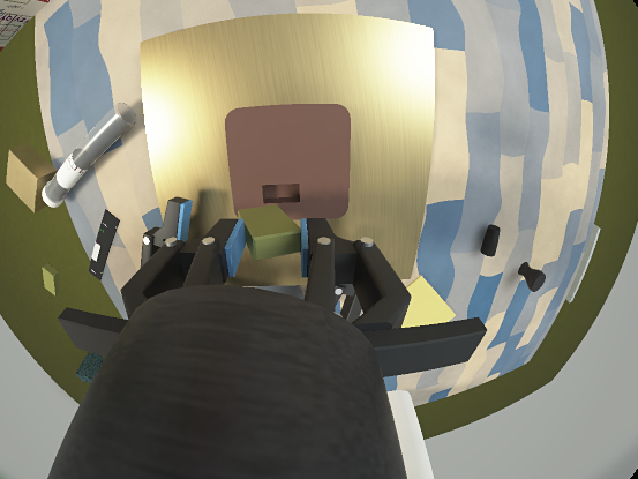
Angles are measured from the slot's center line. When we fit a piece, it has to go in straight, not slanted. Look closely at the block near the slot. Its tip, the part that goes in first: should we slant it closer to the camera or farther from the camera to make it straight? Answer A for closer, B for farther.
A

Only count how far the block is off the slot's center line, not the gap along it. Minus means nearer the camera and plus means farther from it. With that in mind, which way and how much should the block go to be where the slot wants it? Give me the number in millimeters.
-9.3 mm

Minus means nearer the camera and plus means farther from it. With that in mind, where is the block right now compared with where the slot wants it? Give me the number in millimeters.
+9.3 mm

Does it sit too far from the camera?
Yes.

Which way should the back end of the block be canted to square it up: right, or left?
It should be canted left.

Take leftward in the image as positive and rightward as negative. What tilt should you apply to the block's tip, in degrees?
-19.9°

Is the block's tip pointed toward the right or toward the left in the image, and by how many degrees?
Toward the left, 19.9°

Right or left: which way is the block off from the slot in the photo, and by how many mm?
Left, 9.5 mm
